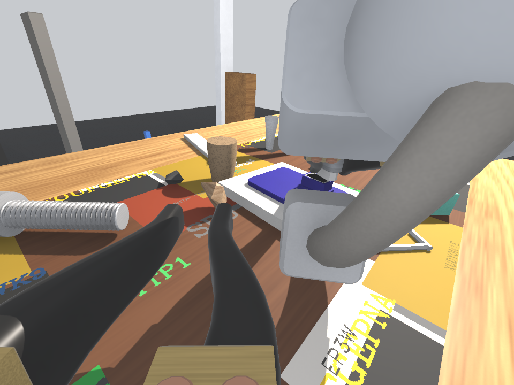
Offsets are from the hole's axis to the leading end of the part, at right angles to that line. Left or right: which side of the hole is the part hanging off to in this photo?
right
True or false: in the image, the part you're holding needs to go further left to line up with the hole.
True
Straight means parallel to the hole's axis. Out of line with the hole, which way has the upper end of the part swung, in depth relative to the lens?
Away from the lens
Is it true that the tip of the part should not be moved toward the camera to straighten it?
Yes
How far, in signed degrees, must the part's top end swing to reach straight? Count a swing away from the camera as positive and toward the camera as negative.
-6°
